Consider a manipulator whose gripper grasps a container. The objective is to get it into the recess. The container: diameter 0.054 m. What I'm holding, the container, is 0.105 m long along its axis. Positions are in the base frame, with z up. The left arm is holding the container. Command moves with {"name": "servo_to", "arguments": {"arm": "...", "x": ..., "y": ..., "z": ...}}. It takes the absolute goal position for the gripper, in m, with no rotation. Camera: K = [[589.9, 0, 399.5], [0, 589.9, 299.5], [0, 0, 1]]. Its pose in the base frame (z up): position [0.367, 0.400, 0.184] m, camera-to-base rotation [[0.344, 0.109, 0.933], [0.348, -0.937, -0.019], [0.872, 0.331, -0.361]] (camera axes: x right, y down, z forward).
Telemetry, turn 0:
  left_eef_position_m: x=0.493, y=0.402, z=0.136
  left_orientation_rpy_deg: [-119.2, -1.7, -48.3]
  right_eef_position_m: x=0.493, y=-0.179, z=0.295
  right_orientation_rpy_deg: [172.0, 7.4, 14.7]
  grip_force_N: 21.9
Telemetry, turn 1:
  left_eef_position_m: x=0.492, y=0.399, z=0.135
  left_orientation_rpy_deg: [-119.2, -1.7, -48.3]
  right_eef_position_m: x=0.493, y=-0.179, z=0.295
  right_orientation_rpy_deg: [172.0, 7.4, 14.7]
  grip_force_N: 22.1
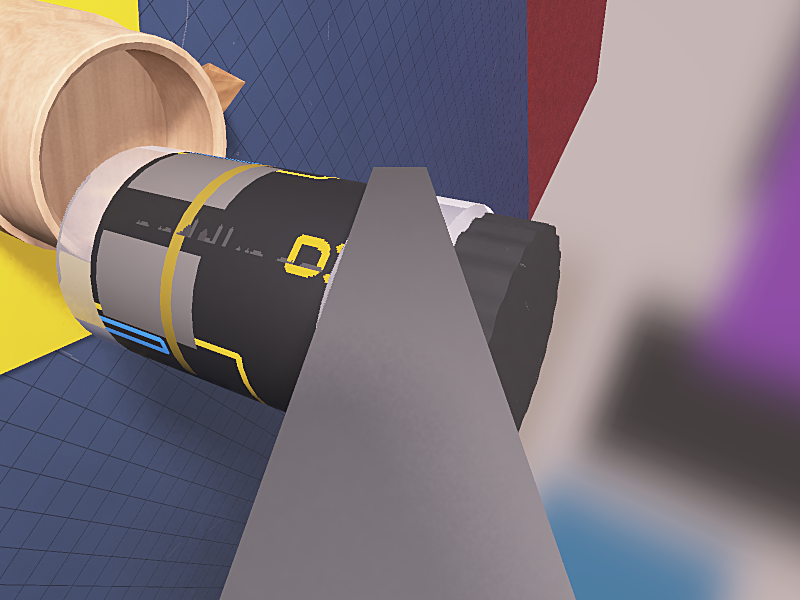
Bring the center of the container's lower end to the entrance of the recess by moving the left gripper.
{"name": "servo_to", "arguments": {"arm": "left", "x": 0.490, "y": 0.421, "z": 0.125}}
